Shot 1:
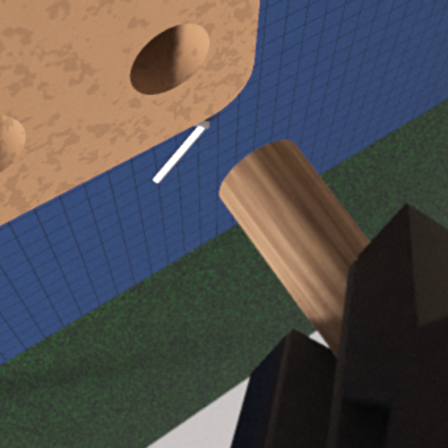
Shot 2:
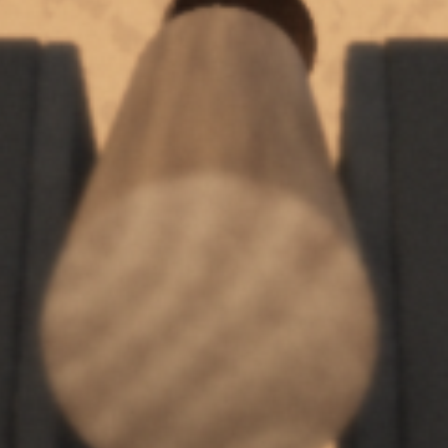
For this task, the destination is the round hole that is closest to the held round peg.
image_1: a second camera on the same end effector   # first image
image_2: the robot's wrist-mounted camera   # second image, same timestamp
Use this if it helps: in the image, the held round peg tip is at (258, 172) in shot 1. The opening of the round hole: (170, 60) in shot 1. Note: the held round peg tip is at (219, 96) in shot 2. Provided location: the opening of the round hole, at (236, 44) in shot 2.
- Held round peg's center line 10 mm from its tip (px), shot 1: (302, 230)
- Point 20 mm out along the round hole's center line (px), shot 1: (256, 167)
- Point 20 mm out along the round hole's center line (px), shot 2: (231, 73)
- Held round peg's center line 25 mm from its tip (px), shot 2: (216, 171)
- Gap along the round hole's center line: 21.4 mm
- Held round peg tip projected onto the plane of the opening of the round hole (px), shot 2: (227, 62)
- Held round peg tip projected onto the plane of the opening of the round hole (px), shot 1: (165, 55)

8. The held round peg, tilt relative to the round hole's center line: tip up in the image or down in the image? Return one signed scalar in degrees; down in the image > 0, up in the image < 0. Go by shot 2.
-2

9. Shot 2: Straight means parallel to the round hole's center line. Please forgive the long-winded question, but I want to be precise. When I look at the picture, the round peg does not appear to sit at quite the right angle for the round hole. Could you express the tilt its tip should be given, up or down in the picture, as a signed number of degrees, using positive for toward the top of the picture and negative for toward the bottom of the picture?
-2°

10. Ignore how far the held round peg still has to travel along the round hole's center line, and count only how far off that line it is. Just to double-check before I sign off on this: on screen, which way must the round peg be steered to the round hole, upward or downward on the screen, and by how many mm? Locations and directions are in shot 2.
Upward, 1.4 mm

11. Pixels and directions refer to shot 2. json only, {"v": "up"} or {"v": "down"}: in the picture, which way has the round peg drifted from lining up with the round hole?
{"v": "down"}

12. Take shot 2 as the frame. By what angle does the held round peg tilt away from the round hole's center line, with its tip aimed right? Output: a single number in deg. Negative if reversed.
-1
